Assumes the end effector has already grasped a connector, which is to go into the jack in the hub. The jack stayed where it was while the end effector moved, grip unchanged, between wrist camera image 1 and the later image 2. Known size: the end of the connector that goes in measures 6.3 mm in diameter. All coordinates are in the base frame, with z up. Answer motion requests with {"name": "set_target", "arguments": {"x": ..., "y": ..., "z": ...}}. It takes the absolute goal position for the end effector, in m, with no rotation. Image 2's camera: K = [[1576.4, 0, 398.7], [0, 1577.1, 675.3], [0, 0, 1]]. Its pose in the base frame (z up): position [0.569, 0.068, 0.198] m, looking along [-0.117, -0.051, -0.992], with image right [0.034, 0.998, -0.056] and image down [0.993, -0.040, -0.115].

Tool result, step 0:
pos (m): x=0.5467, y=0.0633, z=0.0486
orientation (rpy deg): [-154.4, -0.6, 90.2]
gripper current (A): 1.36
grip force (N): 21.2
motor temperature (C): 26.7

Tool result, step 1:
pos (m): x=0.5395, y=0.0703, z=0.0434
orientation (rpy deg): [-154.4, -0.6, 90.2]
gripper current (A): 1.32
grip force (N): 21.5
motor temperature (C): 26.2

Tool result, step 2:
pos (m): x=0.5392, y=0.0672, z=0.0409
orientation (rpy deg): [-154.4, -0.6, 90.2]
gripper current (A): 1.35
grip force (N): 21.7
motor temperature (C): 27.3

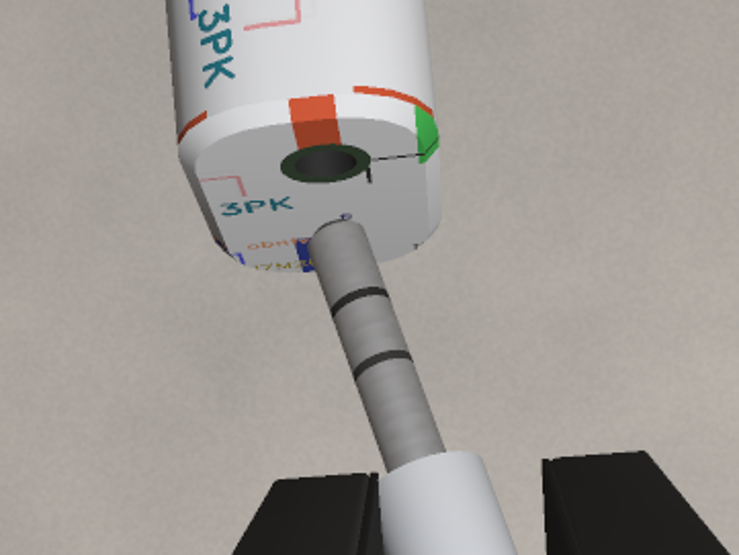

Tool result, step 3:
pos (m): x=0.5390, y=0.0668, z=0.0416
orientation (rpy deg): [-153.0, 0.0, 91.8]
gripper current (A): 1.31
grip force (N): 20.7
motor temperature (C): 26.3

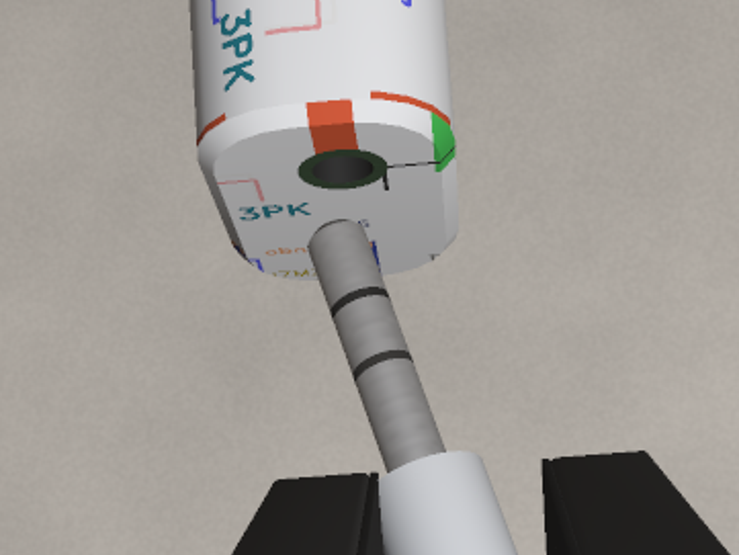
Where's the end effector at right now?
x=0.5390, y=0.0668, z=0.0416

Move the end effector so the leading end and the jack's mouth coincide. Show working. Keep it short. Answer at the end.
Now at x=0.5390, y=0.0668, z=0.0416
Move by x=-0.0069, y=0.0012, z=0.0000
x: 0.5390 - 0.0069 = 0.5321
y: 0.0668 + 0.0012 = 0.0680
z: 0.0416 + 0.0000 = 0.0416
Final answer: {"name": "set_target", "arguments": {"x": 0.5321, "y": 0.0680, "z": 0.0416}}

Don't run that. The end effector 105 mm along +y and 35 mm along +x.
{"name": "set_target", "arguments": {"x": 0.5740, "y": 0.1718, "z": 0.0416}}

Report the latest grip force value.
20.7 N
